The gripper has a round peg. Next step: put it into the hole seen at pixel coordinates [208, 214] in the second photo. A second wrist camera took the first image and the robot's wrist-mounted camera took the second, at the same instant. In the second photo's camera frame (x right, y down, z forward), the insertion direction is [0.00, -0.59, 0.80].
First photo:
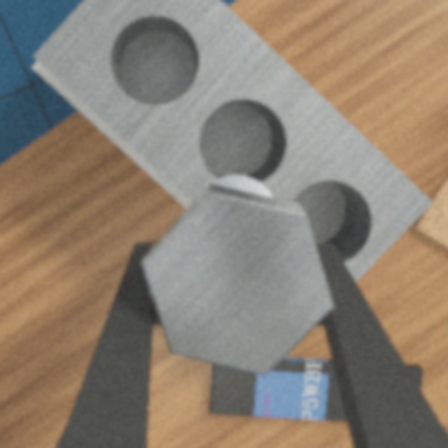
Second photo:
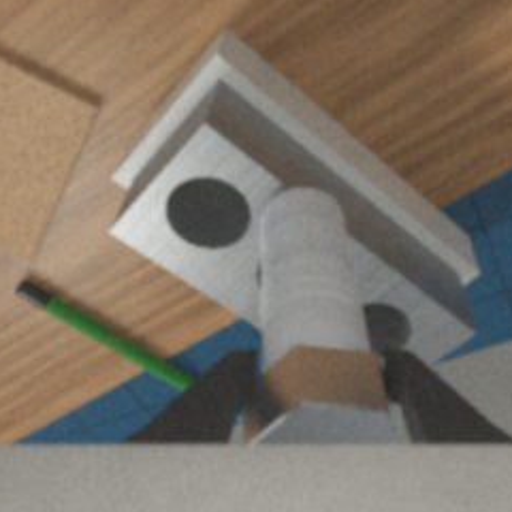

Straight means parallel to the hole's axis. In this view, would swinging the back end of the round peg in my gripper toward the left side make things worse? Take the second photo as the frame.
No

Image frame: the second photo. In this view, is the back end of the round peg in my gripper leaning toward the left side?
No

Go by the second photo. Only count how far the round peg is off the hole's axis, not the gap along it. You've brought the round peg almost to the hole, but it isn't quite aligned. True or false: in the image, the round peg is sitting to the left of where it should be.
False

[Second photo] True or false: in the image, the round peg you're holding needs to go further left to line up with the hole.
True
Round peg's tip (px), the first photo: [235, 217]
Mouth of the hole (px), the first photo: [328, 223]
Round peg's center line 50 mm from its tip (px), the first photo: [236, 248]
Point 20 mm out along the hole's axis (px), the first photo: [345, 233]
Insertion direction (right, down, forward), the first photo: [-0.01, -0.10, 1.00]
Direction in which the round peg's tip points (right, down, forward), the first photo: [0.07, -0.10, 0.99]
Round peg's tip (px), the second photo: [302, 223]
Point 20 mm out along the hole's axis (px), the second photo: [198, 253]
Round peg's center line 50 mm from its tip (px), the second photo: [314, 336]
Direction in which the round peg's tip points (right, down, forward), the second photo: [-0.08, -0.59, 0.80]
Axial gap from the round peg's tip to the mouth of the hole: 2.2 mm
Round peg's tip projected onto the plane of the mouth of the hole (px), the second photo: [302, 219]
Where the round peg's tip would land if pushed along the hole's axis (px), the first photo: [234, 216]

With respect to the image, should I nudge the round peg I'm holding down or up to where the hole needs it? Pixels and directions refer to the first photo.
down

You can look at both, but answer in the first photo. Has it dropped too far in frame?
No
